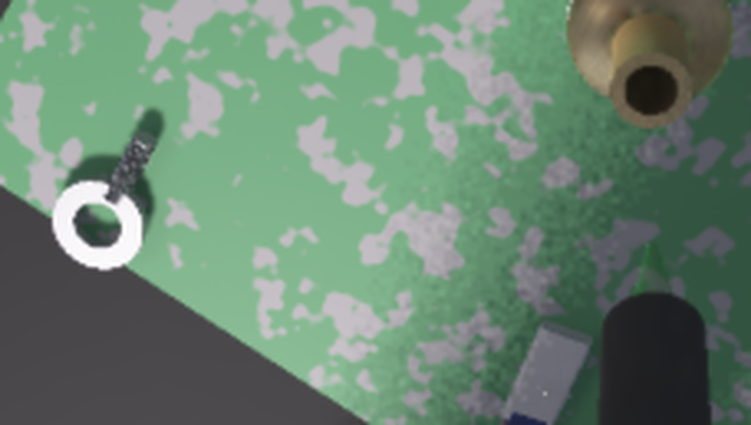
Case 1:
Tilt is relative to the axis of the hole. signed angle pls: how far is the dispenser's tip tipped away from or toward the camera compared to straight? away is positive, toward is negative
-5°

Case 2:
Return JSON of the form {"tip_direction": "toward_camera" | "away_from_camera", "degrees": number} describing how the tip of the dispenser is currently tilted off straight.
{"tip_direction": "toward_camera", "degrees": 5}

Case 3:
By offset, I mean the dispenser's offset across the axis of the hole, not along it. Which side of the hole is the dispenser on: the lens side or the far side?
the far side

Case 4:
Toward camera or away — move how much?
10 mm toward the camera.
